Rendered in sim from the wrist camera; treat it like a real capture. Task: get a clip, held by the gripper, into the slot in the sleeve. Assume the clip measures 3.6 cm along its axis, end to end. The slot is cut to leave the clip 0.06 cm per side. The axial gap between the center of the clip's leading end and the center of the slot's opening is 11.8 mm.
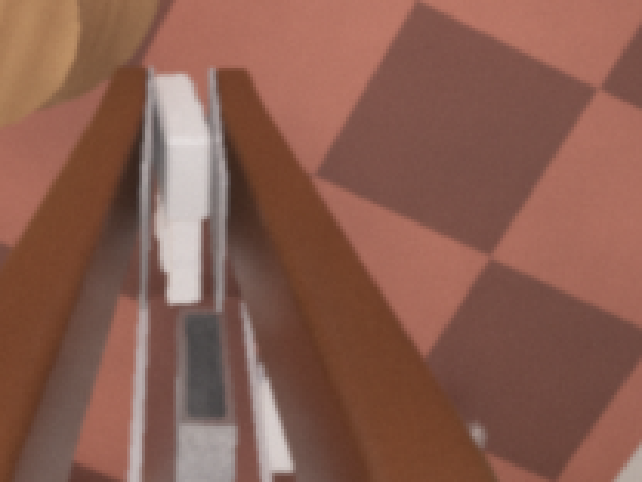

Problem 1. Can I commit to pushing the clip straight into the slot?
No. Turn the clip 8° clockwise, as seen from its tail end. Shift the clip 0.6 cm right and 1.2 cm toward the camera. Then push it straight in.

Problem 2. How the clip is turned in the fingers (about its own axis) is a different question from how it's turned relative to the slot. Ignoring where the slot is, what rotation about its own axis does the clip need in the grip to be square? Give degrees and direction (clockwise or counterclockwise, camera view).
8° clockwise

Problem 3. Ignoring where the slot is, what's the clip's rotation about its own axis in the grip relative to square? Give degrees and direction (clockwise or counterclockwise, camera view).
8° counterclockwise
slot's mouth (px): x=204, y=361
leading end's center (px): x=176, y=264
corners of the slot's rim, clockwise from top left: x=185, y=312, x=219, y=313, x=227, y=418, x=187, y=418
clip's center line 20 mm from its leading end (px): x=178, y=176
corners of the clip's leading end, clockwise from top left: x=156, y=232, x=182, y=230, x=198, y=301, x=168, y=303
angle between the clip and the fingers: 90°
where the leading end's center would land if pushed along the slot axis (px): x=174, y=314
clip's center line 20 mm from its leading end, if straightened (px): x=178, y=176
